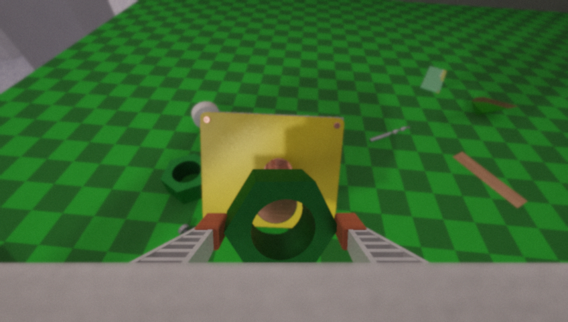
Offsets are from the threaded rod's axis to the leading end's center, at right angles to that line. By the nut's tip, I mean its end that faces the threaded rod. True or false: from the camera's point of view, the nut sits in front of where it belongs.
True

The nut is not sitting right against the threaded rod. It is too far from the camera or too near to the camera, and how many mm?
Too near to the camera, by 4 mm.

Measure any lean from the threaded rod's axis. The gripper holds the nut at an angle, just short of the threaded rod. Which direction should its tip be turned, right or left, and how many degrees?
Right, 10 degrees

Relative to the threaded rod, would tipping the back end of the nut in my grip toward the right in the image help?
No
